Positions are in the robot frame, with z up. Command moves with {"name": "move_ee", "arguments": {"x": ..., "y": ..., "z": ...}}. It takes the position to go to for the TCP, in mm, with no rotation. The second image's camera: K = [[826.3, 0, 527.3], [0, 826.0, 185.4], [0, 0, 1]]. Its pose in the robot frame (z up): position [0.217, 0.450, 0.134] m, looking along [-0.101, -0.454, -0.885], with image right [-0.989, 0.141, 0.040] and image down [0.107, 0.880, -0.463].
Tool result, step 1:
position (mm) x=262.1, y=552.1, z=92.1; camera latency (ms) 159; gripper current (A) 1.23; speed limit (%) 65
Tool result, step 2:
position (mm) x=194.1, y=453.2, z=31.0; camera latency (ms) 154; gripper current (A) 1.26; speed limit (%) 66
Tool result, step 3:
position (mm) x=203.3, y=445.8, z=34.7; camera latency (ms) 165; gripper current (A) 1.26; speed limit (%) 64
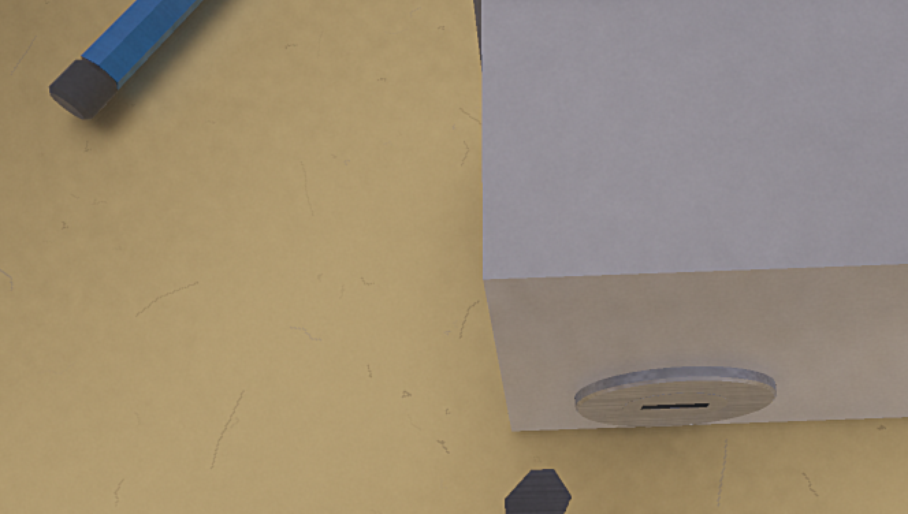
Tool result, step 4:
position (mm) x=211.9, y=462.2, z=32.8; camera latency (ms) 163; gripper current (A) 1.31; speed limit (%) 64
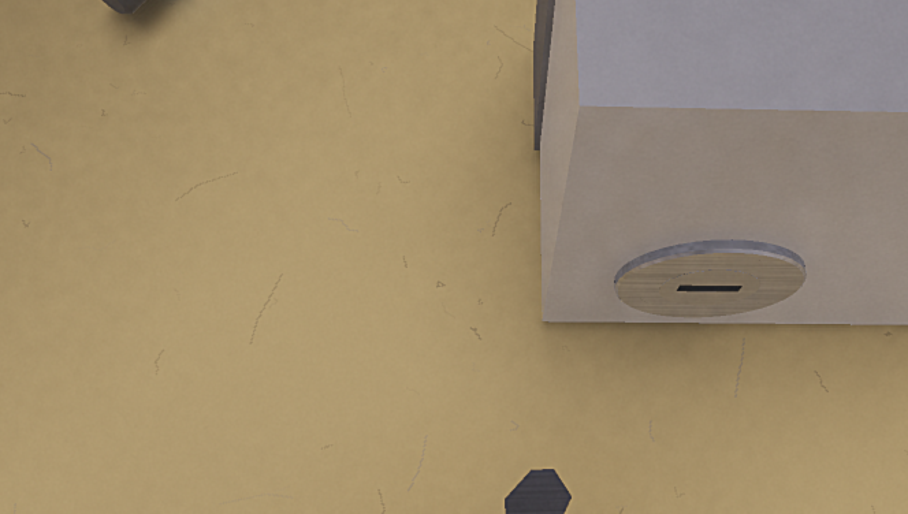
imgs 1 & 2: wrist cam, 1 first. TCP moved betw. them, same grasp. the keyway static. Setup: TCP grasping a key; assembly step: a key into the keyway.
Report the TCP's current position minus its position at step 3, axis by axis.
x=8.6, y=16.4, z=-1.9
